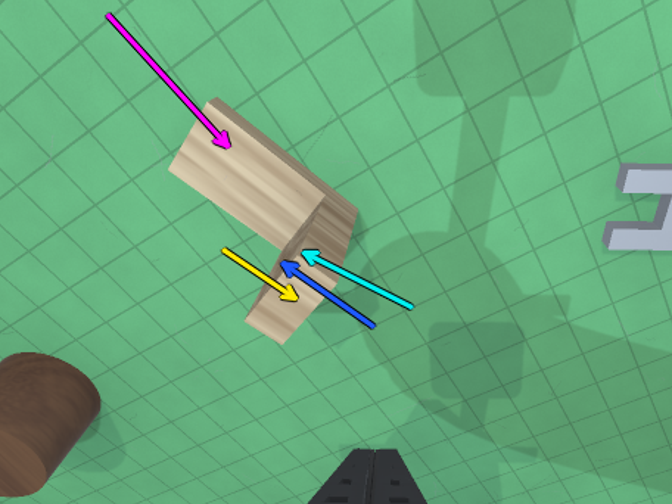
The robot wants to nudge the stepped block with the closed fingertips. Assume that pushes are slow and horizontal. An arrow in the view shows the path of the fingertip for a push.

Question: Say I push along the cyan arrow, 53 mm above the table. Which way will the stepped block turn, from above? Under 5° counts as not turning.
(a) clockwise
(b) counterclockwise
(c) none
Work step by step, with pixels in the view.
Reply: The push goes from (411, 306) to (304, 252).
In the view, it goes mostly left.
The center of mass is at (286, 228). Projected to the push's height, it's at (271, 256).
The push's line passes above the center of mass.
Pushing left, above the center of mass, turns it counterclockwise.
Answer: b
